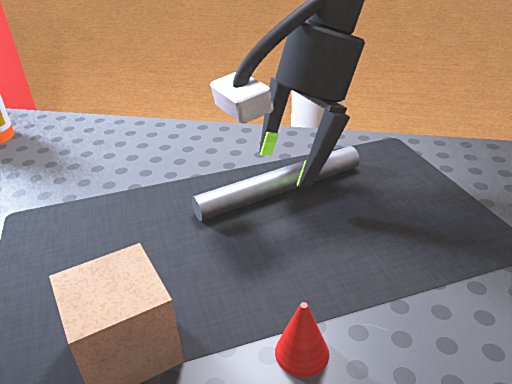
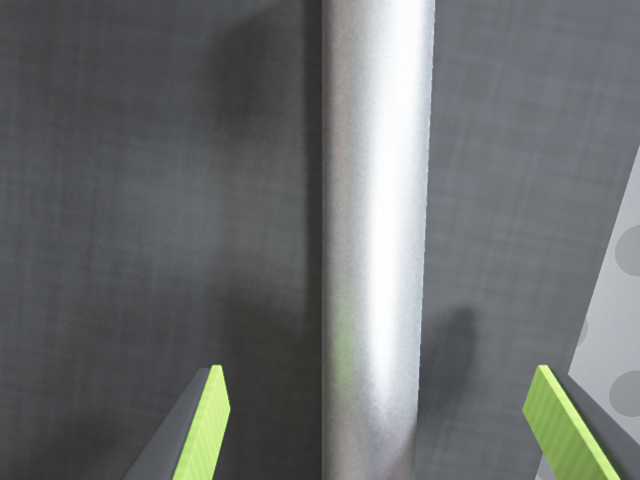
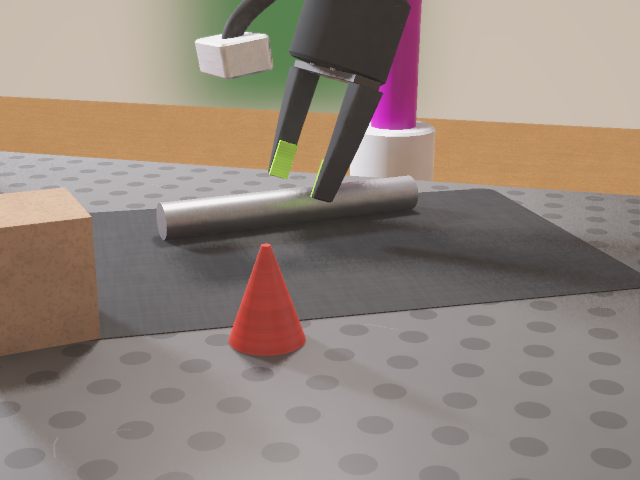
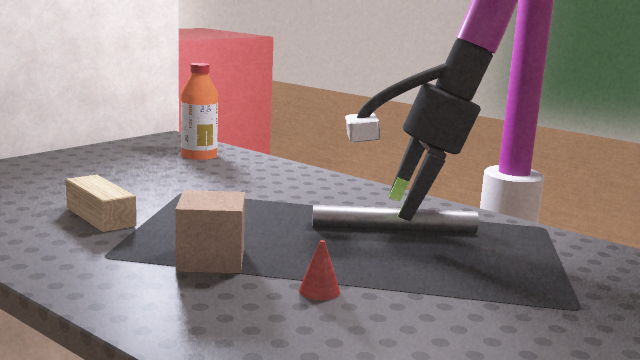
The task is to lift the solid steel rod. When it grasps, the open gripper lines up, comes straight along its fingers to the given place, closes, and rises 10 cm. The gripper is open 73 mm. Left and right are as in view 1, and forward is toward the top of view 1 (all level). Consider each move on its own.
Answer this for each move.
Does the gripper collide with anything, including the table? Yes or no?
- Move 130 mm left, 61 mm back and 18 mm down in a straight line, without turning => No
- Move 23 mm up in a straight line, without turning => No
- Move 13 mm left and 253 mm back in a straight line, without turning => Yes
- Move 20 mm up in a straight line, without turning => No
